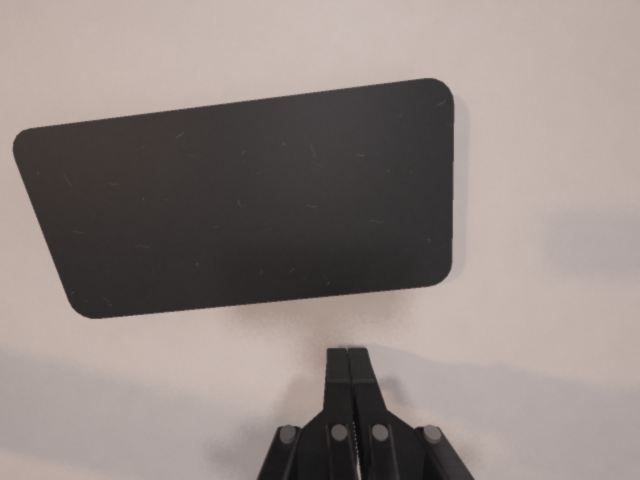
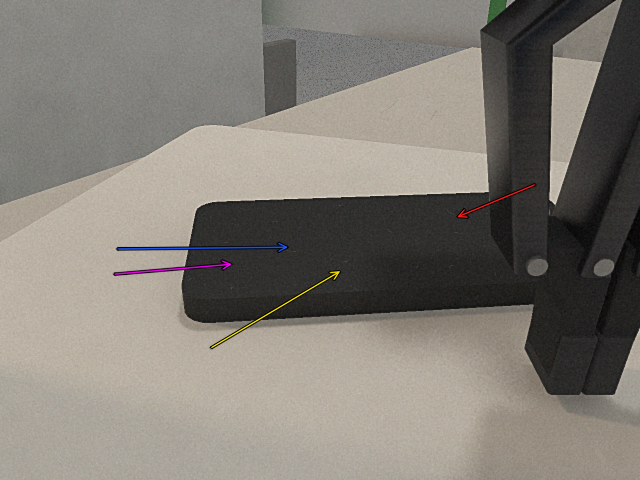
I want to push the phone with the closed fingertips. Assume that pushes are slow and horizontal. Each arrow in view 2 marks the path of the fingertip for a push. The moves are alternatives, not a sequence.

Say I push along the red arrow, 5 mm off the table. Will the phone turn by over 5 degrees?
Yes

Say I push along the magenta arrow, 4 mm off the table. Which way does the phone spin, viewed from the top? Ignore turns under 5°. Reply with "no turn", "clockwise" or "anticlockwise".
no turn

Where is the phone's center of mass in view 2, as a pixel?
(391, 245)
